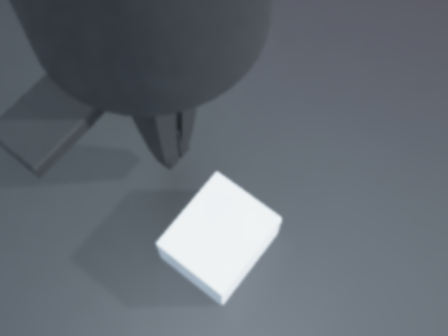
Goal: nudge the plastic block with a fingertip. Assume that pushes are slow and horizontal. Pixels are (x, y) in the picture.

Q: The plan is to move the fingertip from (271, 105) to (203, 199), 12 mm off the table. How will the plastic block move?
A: It slides, and turns counterclockwise by about 25° (seen from above).
